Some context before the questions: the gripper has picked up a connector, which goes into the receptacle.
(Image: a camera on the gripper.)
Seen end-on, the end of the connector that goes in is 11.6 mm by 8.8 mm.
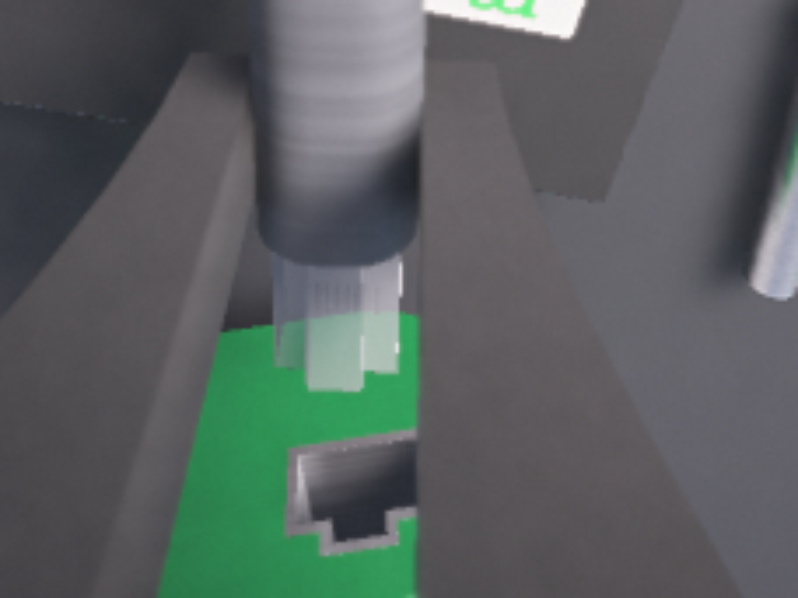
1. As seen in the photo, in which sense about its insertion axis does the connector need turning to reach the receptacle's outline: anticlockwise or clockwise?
anticlockwise
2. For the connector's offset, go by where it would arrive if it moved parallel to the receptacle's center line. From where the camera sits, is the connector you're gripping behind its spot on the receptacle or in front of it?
Behind
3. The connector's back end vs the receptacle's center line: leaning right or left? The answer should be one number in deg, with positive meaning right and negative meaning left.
9
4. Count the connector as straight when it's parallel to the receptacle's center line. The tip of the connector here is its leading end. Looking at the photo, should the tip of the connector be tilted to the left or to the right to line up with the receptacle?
To the right.
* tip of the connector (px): [339, 343]
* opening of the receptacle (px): [357, 480]
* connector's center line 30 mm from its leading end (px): [337, 81]
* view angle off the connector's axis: 43°
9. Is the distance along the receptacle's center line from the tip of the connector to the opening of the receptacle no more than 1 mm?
no
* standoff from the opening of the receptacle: 11.3 mm
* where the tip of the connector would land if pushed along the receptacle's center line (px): [356, 426]
